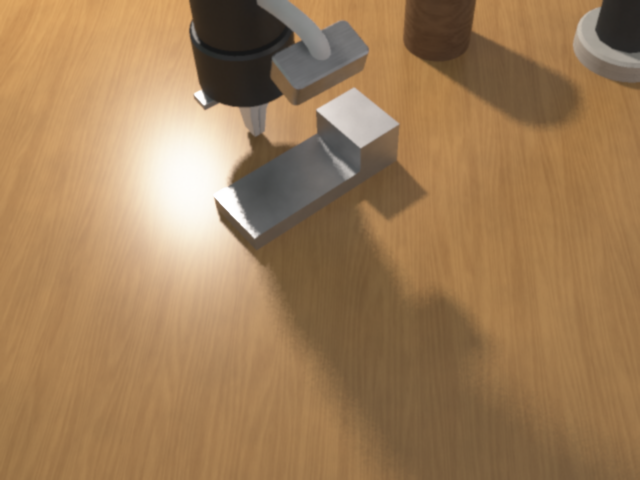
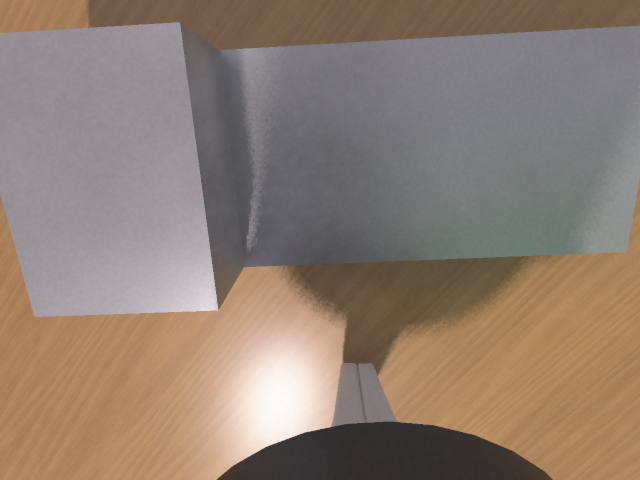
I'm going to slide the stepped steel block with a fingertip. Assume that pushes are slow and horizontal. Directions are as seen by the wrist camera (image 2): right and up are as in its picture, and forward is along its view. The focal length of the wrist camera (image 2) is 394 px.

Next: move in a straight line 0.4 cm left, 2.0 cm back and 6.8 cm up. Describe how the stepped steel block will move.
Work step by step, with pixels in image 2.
The push goes from (356, 383) to (350, 174).
In image 2, it goes mostly up.
The center of mass is at (291, 163). Projected to the push's height, it's at (294, 160).
The push's line passes right of the center of mass.
Pushing up, right of the center of mass, turns it counterclockwise.
Answer: It slides, and turns counterclockwise by about 20° (seen from above).

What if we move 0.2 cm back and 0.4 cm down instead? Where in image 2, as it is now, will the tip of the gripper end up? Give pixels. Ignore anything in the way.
(357, 398)
